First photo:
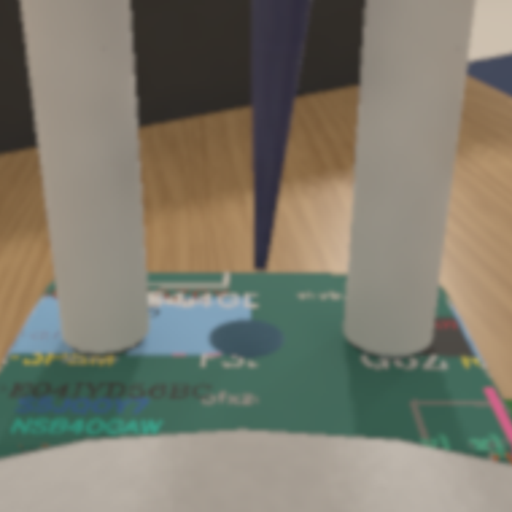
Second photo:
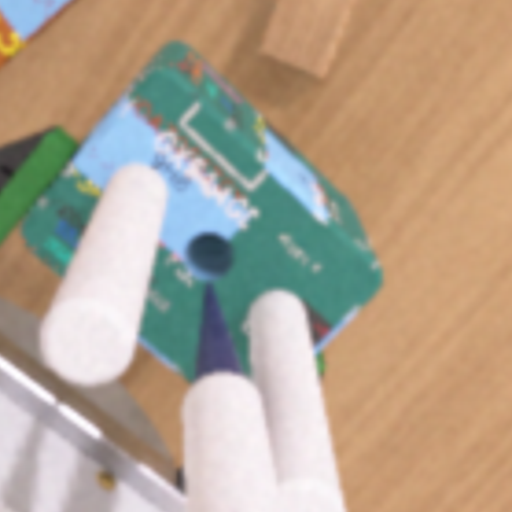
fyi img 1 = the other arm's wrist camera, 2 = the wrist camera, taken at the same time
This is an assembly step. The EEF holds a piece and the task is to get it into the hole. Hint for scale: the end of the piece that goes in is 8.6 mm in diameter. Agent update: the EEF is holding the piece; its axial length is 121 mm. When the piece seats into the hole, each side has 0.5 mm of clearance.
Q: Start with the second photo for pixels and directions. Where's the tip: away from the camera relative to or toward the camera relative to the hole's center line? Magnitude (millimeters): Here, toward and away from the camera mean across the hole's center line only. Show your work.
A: The second photo: tip at (208, 286), hole at (209, 256)
The first photo: tip at (260, 268), hole at (246, 337)
Let g be the gap along the axis, d the offset away from the second photo's camera, and s the offset to the right in the second photo
s ≈ 0.2 mm
In the second photo it looks 5.4 mm out along the axis: 0.3 g + 0.96 d = 5.4
In the first photo it looks 8.3 mm out along the axis: 0.86 g - 0.4 d + 0.32 s = 8.3
Solving: g = 10.6 mm, d = 2.3 mm
=> Away, 2.3 mm

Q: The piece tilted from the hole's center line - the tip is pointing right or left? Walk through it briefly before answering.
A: Tip at (208, 286)
50 mm back along its center line: (223, 415)
If it were straight, that would be at (202, 406)
The difference has a component of 21.2 px right
At about 7.34 px/mm, that's 21.2 / 7.34 = 2.9 mm
Its rear end leans asin(2.9 / 50) = 3° that way, so its tip points left
=> Left

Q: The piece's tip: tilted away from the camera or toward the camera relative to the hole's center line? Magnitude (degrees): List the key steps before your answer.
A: Tip at (208, 286)
50 mm back along its center line: (223, 415)
If it were straight, that would be at (202, 406)
The difference has a component of 8.6 px away from the camera
At about 6.59 px/mm, that's 8.6 / 6.59 = 1.3 mm
Its rear end leans asin(1.3 / 50) = 1° that way, so its tip points toward the camera
=> Toward, 1°
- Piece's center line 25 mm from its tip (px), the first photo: (277, 50)
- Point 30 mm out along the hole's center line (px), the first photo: (247, 100)
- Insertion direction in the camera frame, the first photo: [0.00, 0.90, 0.43]
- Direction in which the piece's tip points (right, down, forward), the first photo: [-0.06, 0.91, 0.41]
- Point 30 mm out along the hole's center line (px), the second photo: (206, 311)
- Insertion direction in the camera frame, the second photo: [-0.02, -0.45, 0.89]
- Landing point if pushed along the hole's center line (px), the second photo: (209, 268)
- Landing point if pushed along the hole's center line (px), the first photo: (259, 344)
